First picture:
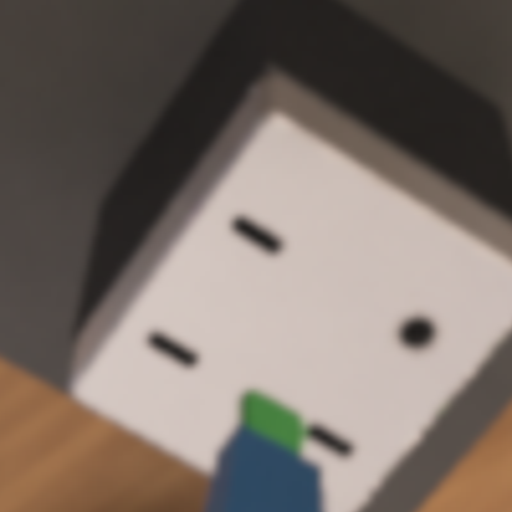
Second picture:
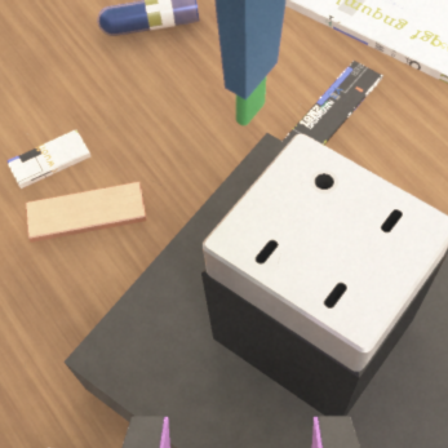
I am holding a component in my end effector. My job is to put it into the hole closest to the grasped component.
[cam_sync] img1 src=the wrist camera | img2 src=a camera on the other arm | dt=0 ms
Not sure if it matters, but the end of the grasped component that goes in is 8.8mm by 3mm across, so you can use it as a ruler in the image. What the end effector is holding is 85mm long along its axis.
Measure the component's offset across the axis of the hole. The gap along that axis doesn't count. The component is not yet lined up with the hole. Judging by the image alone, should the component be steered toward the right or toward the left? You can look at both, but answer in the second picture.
Toward the right
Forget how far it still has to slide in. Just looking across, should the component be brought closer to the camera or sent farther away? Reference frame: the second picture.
closer
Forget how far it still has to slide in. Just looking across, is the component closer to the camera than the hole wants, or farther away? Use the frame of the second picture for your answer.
farther away
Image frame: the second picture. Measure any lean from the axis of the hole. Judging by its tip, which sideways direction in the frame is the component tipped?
Left
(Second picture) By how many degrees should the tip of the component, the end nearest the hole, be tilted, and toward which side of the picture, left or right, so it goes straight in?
2° to the right
